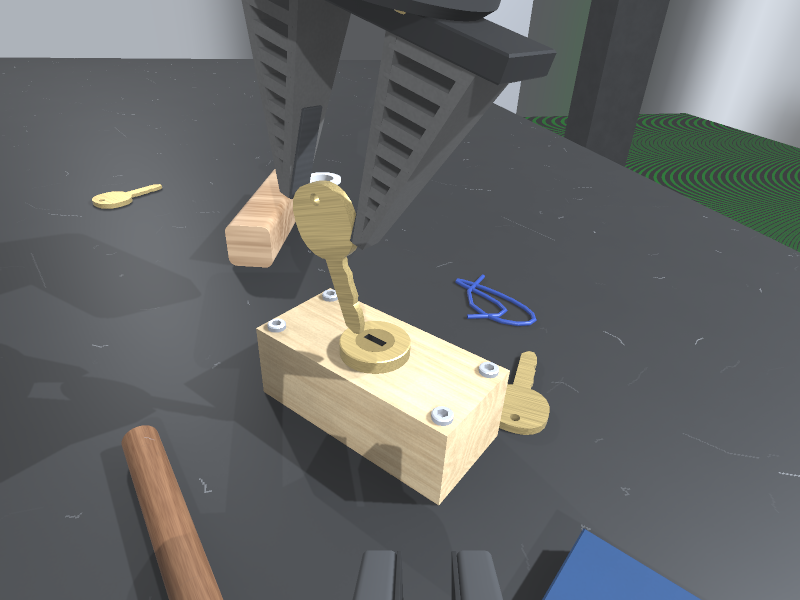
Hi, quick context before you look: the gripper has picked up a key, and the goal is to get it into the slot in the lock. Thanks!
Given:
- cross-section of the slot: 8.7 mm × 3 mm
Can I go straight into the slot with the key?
Not yet. Tilt the key's rear end 16 deg right and 11 deg toward the camera, pivoting on its lower end. Shift the key 0.0057 m right and 0.0067 m away from the camera. Then slide it straight in.
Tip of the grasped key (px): (359, 332)
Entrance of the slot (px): (375, 340)
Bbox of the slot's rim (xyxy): [363, 333, 387, 346]
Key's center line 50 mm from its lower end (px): (315, 187)
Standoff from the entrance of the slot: 0.0081 m
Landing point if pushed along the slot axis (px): (358, 351)
